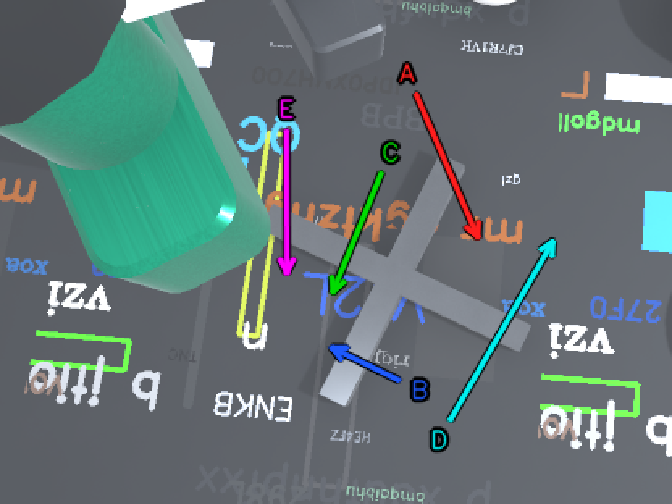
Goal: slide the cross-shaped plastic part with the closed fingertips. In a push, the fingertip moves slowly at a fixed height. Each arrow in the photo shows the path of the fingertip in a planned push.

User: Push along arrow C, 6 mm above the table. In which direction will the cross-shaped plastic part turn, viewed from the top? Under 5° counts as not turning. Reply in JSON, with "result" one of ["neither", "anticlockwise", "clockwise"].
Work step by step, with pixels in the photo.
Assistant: The push goes from (381, 173) to (332, 291).
In the photo, it goes mostly down.
The center of mass is at (395, 277).
The push's line passes left of the center of mass.
Pushing down, left of the center of mass, turns it counterclockwise.
Answer: {"result": "anticlockwise"}
